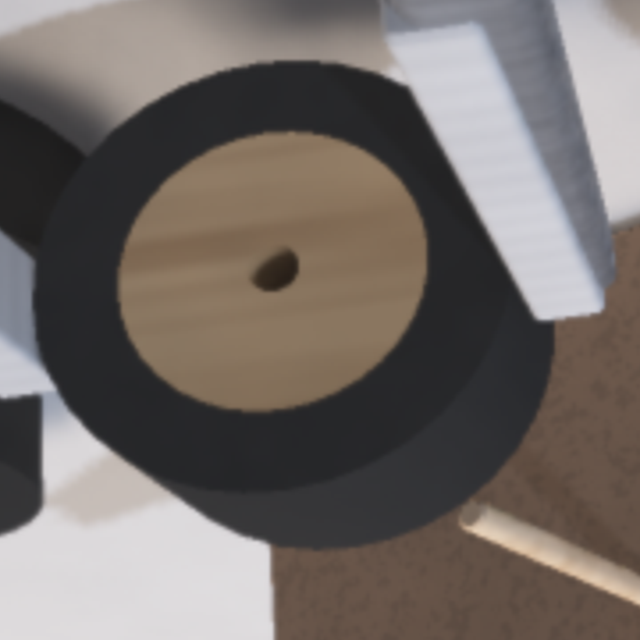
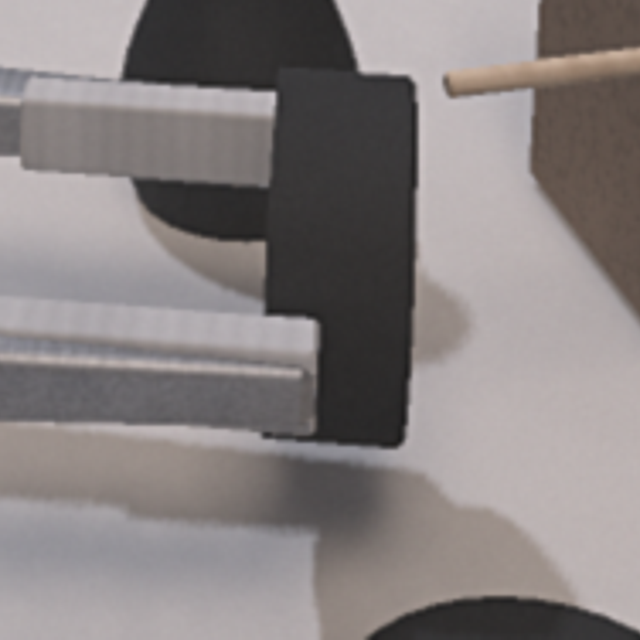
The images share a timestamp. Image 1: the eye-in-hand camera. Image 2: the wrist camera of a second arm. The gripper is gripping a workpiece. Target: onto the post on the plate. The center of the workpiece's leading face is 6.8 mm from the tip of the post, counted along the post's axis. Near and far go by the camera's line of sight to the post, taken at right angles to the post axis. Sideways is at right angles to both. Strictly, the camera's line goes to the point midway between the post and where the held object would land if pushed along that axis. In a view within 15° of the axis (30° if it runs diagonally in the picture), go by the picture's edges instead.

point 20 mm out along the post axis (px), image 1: (324, 448)
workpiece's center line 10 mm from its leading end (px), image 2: (322, 252)
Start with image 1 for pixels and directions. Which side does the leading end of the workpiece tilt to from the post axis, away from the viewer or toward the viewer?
away
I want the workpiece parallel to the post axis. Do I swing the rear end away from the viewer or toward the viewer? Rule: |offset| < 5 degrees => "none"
away
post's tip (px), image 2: (446, 84)
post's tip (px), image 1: (470, 513)
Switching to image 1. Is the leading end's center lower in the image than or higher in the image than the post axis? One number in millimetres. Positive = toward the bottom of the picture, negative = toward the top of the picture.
-8.7
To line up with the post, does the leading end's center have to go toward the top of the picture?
no
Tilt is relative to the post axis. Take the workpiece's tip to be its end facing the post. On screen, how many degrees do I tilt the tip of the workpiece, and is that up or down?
11°, up
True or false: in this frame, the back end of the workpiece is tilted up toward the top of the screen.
True
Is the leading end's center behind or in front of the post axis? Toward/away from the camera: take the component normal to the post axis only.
behind
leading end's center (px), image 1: (344, 350)
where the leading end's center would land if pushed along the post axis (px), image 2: (465, 251)
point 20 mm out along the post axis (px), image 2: (282, 104)
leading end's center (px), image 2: (409, 258)
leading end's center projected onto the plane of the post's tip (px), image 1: (390, 376)
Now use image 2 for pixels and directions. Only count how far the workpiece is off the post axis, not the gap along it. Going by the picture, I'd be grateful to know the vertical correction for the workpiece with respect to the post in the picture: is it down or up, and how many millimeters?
Up, 18.8 mm
